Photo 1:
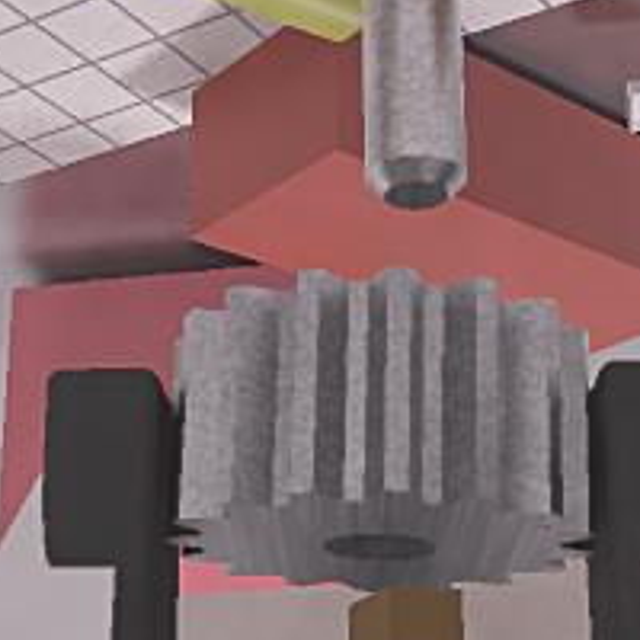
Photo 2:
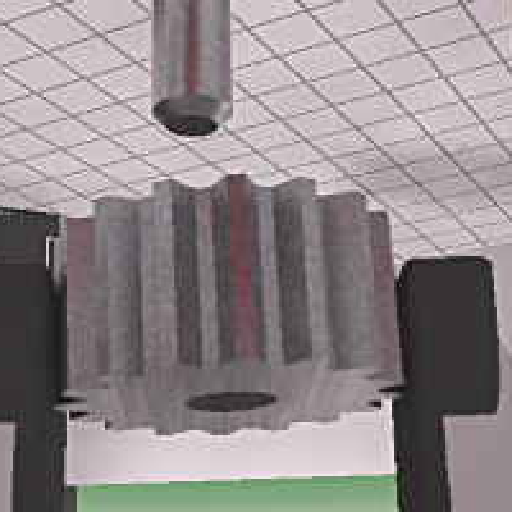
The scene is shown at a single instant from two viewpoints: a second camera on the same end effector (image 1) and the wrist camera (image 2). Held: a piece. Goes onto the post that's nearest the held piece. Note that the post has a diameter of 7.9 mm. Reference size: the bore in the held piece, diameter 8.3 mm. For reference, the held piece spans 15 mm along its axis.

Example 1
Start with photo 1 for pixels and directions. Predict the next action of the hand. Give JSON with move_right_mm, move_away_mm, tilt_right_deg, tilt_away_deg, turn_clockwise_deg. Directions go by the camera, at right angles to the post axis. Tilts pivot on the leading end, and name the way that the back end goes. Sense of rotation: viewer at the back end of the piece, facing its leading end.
{"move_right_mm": 2.8, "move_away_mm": -1.3, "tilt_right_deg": 2, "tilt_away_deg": 0, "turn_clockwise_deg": 0}
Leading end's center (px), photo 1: [383, 350]
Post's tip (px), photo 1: [416, 196]
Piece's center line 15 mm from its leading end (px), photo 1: [379, 544]
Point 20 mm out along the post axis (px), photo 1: [422, 443]
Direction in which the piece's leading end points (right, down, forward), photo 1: [0.02, -0.95, 0.31]
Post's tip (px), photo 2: [192, 126]
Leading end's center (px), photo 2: [223, 240]
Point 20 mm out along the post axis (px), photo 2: [194, 326]
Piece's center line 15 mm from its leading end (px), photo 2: [231, 399]
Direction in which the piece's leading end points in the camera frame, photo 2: [-0.05, -0.96, 0.29]
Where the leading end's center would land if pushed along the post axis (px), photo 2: [221, 119]
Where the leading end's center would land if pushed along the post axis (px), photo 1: [380, 204]

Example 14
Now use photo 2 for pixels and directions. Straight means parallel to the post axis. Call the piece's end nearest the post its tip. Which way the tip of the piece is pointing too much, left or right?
It points too much to the left.

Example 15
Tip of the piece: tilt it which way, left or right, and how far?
2° to the right
